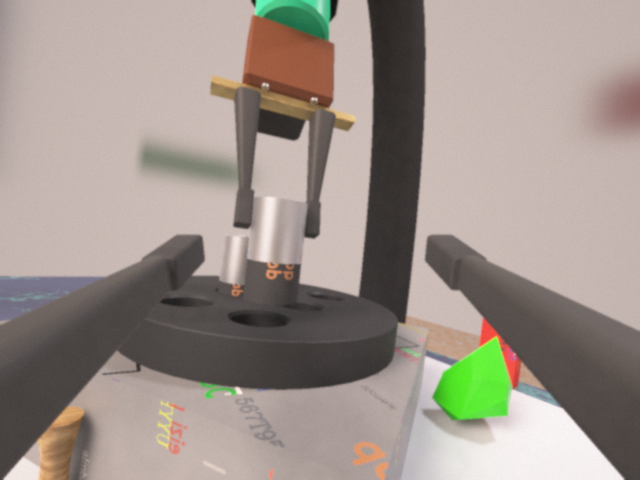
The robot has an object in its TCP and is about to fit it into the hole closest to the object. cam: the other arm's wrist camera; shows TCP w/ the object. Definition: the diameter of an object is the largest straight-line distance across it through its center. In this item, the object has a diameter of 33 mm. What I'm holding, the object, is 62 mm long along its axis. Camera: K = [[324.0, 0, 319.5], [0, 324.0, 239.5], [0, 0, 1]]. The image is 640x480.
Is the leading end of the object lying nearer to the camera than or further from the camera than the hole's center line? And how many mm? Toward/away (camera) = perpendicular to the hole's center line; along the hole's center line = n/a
Unclear from this view: probably between 1.0 mm nearer and 9.0 mm further. I'd look again from closer, or from another side.

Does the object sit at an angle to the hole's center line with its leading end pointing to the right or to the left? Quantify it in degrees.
1 degree right

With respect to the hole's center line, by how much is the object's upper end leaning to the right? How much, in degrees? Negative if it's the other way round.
-1

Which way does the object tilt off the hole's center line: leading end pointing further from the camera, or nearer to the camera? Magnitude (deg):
0 degrees

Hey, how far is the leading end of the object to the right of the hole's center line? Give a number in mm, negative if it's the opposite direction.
5.0

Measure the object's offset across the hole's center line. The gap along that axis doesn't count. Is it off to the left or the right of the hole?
right

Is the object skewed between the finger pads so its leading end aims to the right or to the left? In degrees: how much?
2 degrees right
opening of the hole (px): (259, 317)
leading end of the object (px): (270, 299)
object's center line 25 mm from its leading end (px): (274, 259)
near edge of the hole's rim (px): (258, 325)
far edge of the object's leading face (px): (270, 294)
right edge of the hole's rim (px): (287, 320)
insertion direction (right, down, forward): [-0.13, 0.99, 0.00]
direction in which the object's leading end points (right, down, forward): [-0.11, 0.99, 0.01]
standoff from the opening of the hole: 10.5 mm
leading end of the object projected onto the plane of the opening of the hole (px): (268, 316)
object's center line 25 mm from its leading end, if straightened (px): (275, 259)
